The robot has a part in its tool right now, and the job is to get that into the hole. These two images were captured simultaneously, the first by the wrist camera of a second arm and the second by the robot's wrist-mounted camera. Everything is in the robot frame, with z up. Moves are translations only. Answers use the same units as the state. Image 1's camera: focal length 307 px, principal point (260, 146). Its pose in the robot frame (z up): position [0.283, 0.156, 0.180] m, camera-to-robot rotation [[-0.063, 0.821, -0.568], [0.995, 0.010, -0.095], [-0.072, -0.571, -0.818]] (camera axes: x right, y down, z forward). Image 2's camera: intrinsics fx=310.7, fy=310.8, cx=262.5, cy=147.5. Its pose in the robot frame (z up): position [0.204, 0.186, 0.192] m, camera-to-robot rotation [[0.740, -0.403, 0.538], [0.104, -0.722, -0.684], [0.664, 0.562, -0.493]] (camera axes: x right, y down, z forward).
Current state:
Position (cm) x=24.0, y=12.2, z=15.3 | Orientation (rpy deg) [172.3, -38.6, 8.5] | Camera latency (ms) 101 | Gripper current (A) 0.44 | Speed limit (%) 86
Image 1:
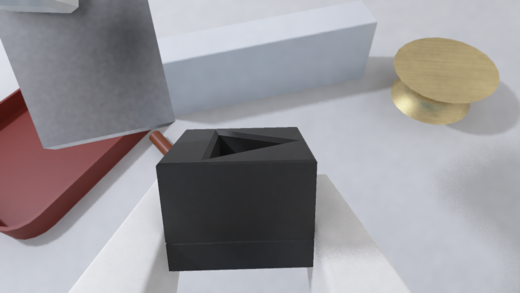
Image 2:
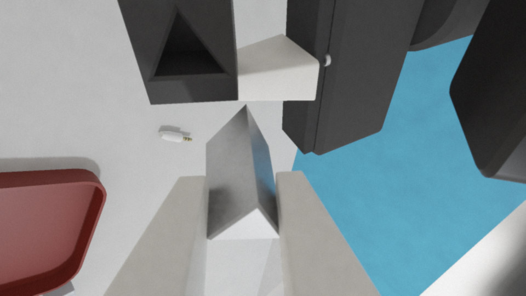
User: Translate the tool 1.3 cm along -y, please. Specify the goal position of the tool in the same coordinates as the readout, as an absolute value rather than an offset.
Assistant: x=24.0, y=10.9, z=15.3
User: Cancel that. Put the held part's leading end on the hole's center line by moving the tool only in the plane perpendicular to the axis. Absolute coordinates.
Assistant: x=22.8, y=14.1, z=14.4
